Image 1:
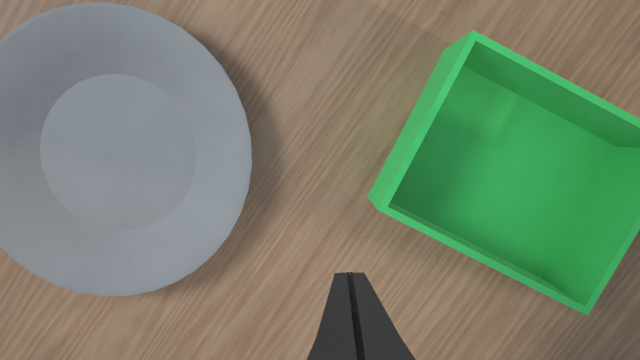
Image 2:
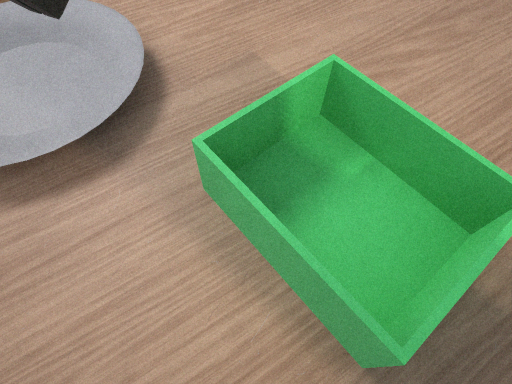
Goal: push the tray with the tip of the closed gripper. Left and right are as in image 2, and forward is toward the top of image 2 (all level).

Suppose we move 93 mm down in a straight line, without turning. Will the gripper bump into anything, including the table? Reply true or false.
false
